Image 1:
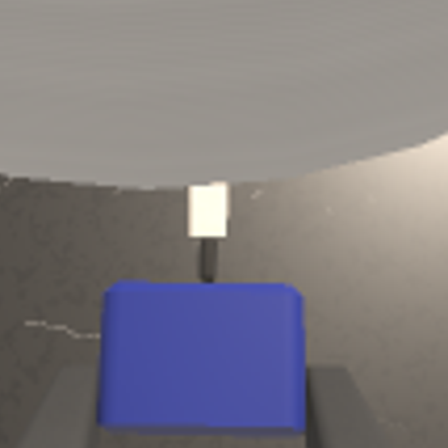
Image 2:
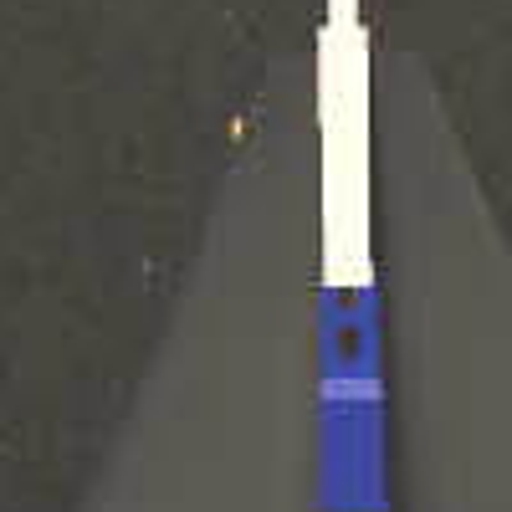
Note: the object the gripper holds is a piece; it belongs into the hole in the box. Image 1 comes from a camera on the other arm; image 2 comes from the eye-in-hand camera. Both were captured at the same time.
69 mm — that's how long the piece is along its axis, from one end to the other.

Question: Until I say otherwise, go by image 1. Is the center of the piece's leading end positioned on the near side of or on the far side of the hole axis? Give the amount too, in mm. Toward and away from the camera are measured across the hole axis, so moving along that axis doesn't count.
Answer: far side, 4 mm
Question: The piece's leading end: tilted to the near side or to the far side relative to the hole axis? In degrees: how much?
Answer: 0°
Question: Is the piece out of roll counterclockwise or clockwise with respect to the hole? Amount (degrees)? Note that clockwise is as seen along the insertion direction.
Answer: Hard to tell from this view: somewhere between 25° clockwise and 14° counterclockwise. A closer look or another angle would help.
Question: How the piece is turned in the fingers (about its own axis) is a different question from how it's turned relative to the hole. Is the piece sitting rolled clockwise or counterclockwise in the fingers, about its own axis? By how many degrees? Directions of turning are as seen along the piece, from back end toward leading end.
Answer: Hard to tell from this view: somewhere between 28° clockwise and 11° counterclockwise. A closer look or another angle would help.
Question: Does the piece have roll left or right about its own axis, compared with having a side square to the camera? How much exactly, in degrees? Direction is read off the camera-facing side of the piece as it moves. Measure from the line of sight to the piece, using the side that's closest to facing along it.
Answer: Hard to tell from this view: probably between 41° left and 18° right. A closer look or another angle would help.
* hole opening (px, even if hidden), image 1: (206, 291)
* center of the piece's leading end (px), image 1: (207, 279)
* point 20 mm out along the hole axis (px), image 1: (209, 131)
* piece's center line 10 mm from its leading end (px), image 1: (209, 200)
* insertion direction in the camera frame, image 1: [-0.02, 0.96, -0.28]
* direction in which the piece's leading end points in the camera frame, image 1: [-0.03, 0.96, -0.28]
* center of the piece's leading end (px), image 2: (347, 299)
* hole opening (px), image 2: (348, 341)
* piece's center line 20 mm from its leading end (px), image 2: (345, 135)
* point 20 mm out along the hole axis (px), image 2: (345, 176)
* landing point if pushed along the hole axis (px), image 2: (348, 315)
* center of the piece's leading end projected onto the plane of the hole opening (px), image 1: (207, 296)
